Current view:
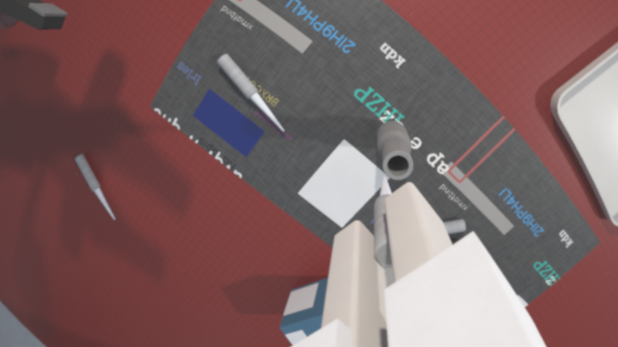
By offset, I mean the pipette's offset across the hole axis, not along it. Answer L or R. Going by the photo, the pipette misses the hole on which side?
L

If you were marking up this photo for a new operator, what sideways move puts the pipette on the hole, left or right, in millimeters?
Right, 9 mm
